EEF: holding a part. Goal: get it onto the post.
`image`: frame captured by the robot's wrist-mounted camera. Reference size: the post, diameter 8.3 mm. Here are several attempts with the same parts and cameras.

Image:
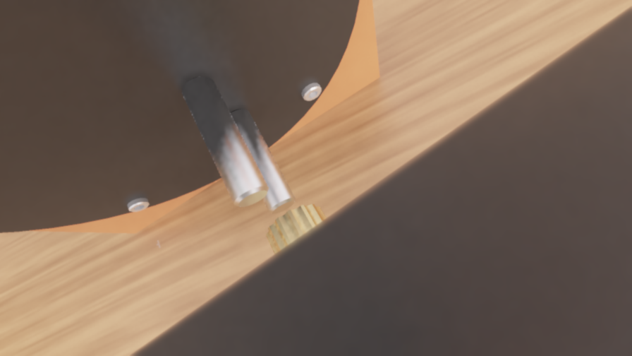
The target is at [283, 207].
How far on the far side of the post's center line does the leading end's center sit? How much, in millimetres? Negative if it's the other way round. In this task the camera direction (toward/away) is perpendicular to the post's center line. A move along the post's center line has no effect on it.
+3.0
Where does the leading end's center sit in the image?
[294, 223]

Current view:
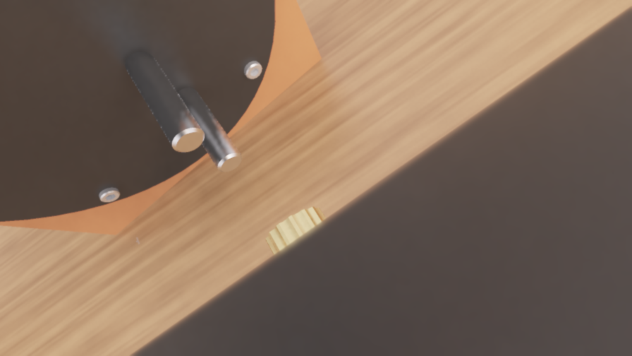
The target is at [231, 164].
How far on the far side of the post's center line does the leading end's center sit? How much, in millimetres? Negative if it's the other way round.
-1.0
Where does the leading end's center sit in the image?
[293, 224]

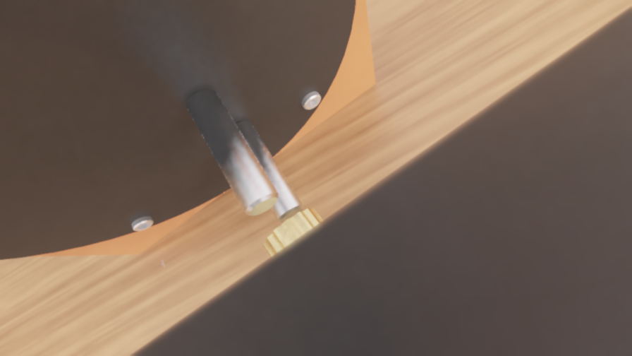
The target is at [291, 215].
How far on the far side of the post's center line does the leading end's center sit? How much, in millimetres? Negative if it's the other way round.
+0.6
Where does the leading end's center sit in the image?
[289, 227]

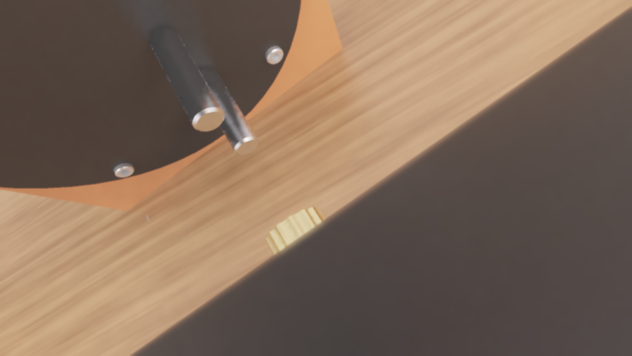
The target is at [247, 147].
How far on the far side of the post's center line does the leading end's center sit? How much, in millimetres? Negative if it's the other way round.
0.0
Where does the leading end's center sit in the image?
[293, 224]

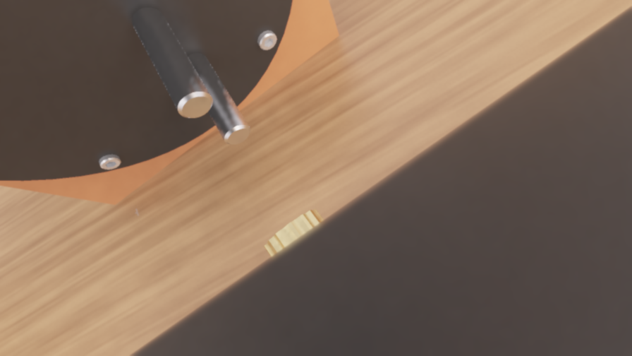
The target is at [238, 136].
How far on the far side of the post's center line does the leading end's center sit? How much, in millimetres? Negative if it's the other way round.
+4.3
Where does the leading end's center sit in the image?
[290, 228]

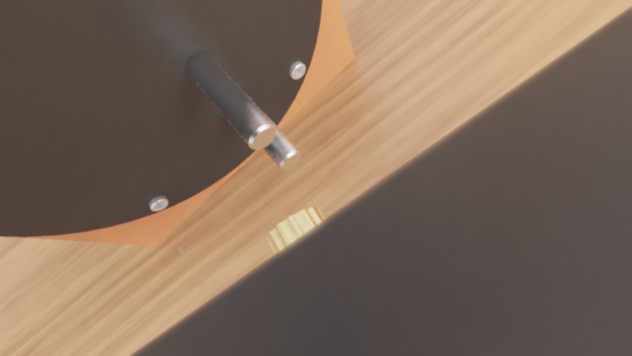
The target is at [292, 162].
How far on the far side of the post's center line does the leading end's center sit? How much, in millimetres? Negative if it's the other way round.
-3.1
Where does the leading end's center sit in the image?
[293, 224]

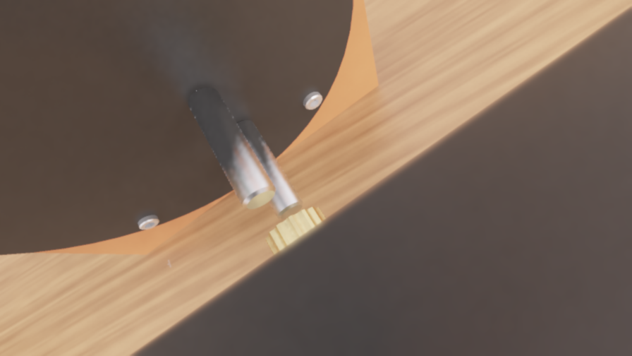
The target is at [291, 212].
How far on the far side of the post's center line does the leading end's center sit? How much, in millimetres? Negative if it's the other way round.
+0.4
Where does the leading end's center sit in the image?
[293, 224]
